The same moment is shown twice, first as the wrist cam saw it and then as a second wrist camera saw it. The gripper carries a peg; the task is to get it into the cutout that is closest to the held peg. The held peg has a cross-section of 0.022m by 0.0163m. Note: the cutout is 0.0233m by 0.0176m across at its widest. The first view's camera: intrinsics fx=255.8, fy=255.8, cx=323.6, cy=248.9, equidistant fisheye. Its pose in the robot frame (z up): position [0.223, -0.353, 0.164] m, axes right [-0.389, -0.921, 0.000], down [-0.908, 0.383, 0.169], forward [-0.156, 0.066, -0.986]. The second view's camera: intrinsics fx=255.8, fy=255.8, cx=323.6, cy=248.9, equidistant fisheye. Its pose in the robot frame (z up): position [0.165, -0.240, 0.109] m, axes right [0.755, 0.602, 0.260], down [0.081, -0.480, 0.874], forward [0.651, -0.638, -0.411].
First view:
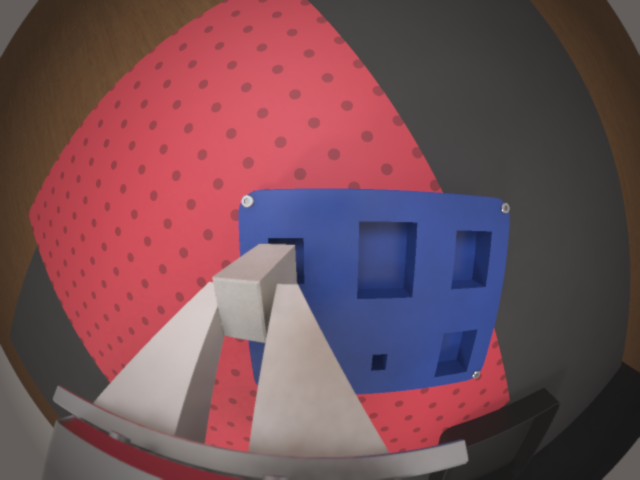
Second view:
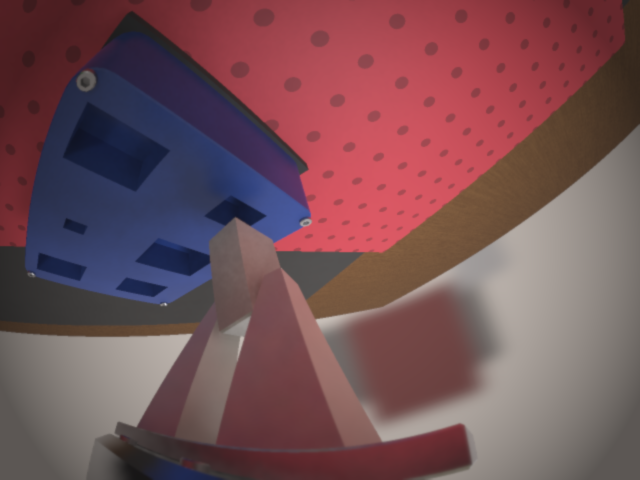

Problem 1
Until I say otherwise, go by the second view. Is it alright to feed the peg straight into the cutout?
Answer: Not yet. Tilt the peg's tail end 2° to the left and 11° away from the viewer, pivoting on its leading end. Shift the peg 1.1 mm to the left and 1.0 mm away from the viewer. Then slide it straight in.
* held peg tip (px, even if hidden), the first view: (278, 267)
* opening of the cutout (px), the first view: (286, 261)
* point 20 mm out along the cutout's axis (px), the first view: (279, 271)
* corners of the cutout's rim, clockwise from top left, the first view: (268, 238), (303, 238), (304, 284), (270, 283)
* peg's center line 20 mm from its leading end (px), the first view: (262, 286)
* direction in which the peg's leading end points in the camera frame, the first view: [0.16, -0.28, 0.95]
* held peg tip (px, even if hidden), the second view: (241, 239)
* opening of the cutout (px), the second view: (236, 215)
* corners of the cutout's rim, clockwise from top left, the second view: (203, 216), (230, 195), (267, 215), (240, 232)
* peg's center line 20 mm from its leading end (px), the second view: (248, 279)
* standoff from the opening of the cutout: 12.9 mm
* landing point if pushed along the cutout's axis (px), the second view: (238, 214)
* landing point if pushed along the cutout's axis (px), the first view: (283, 261)
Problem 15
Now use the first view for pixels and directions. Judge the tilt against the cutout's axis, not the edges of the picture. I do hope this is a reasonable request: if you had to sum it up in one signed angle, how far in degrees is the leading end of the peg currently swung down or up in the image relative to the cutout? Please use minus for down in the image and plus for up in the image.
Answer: +7°
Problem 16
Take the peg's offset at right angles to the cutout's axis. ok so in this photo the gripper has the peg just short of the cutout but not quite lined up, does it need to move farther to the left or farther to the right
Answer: farther to the right
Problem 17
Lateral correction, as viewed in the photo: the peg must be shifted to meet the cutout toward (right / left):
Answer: Right
